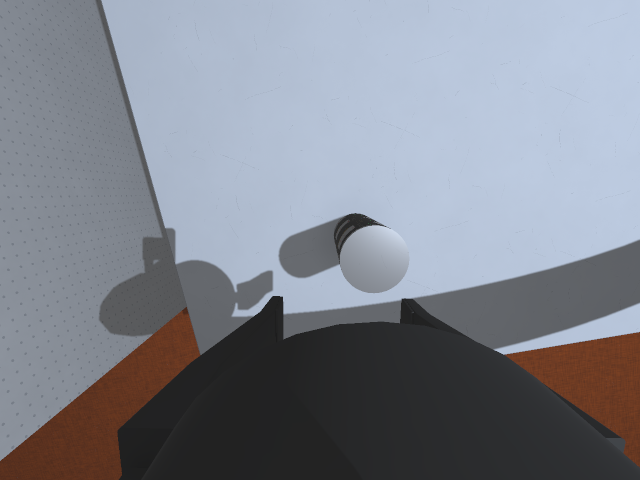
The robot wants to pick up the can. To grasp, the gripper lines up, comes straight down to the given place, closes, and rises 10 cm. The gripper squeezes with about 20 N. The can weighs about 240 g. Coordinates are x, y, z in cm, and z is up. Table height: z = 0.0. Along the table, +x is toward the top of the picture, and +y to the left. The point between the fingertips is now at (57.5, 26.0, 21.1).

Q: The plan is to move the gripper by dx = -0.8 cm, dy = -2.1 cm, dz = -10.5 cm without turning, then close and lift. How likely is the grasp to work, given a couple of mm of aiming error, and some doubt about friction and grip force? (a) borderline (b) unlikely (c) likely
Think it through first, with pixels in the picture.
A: Open fingertips: (324, 275) and (392, 276)
Their height above the table: 10.6 cm
Way in: a finger hits the can at (401, 272).
Answer: b
